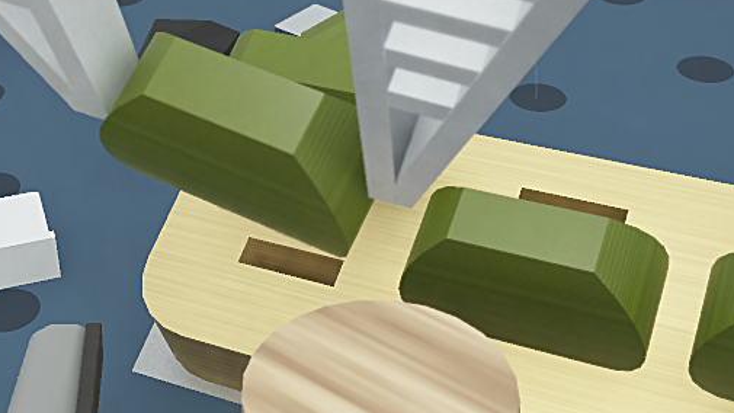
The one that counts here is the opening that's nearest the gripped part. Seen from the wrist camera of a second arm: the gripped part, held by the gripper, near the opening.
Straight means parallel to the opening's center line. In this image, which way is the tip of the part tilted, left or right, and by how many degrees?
Left, 2 degrees
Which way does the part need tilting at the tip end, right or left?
Right
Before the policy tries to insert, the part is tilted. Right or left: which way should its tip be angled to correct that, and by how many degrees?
Right, 2 degrees
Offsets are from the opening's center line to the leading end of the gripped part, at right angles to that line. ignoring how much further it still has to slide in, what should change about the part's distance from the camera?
make it farther
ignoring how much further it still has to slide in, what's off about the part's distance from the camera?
it's too close
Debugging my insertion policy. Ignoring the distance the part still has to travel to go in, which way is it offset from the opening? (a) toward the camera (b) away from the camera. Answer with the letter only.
a
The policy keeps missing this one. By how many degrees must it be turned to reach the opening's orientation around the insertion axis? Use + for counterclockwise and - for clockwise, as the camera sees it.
6°
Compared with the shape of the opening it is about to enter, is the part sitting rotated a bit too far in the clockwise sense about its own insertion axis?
Yes
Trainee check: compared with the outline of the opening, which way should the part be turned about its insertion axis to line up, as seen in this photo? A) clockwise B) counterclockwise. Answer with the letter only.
B
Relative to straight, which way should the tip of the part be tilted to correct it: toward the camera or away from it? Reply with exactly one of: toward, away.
toward
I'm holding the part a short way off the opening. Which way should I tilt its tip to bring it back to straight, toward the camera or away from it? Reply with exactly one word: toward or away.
toward
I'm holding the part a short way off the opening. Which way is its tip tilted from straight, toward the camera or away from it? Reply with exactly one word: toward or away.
away
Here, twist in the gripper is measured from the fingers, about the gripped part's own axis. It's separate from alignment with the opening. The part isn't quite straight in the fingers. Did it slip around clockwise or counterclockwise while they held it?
It slipped around clockwise, 6 degrees.
